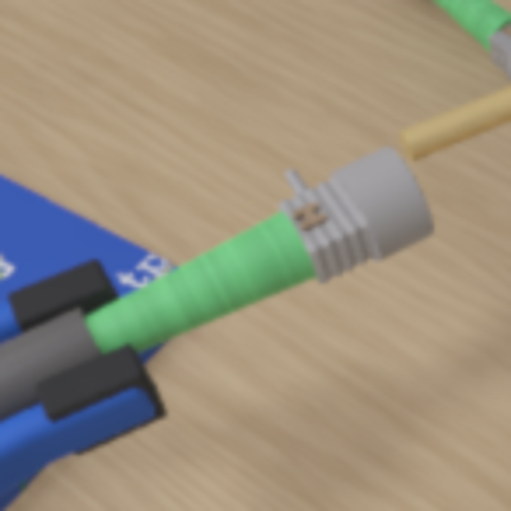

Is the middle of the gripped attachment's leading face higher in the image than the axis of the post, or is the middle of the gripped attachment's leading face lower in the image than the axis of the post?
lower
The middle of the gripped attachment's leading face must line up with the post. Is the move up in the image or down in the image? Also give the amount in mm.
up, 7 mm
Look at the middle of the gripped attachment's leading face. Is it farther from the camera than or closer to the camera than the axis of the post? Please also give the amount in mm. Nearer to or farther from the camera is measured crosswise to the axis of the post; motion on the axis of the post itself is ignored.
Can't tell exactly from this view: somewhere between 0 mm and 14 mm farther. A closer look or another angle would help.
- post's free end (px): [406, 146]
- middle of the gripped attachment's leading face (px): [410, 190]
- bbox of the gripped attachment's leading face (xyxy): [385, 145, 434, 235]
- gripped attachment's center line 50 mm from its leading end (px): [132, 324]
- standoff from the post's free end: 1 mm
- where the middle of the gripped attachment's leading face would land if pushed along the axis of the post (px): [416, 188]
